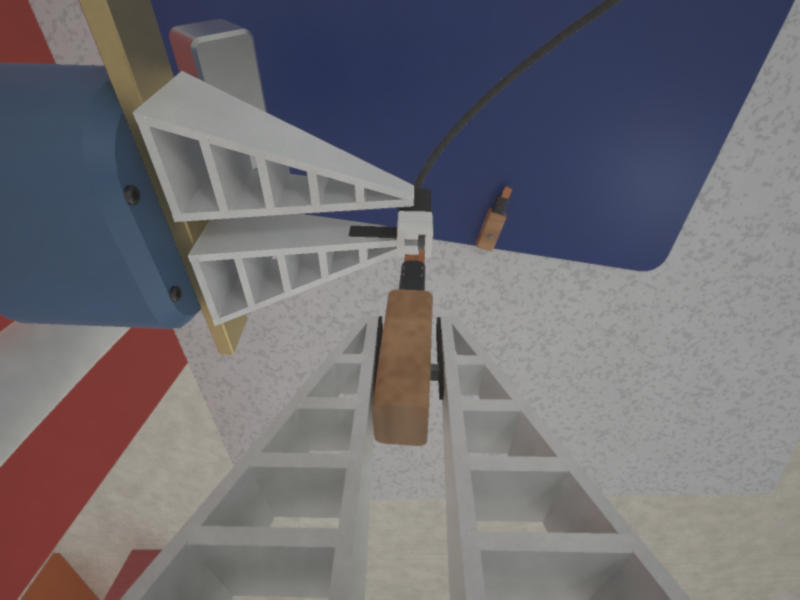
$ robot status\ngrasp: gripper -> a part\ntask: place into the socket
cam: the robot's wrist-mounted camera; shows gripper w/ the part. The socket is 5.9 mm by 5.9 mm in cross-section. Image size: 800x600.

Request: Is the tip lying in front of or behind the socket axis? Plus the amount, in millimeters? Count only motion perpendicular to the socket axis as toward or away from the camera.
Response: 0 mm
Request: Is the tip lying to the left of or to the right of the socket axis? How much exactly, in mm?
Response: 0 mm
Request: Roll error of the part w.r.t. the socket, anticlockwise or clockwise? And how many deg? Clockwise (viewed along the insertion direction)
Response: 1.3° anticlockwise
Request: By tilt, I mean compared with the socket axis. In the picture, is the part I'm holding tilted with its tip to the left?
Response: No
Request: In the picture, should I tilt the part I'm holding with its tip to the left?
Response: Yes
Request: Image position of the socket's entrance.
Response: (414, 243)
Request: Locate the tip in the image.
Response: (414, 257)
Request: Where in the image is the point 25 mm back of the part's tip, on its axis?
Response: (409, 322)
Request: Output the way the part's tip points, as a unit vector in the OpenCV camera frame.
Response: [0.08, -0.68, 0.72]
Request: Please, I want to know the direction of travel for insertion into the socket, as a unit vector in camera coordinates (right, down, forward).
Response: [0.02, -0.69, 0.73]
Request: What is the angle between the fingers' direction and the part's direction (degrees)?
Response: 3.1
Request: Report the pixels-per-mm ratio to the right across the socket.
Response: 3.5
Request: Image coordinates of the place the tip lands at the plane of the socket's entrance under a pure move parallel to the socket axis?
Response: (414, 243)
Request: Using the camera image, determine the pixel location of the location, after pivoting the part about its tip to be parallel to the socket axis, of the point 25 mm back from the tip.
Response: (415, 322)
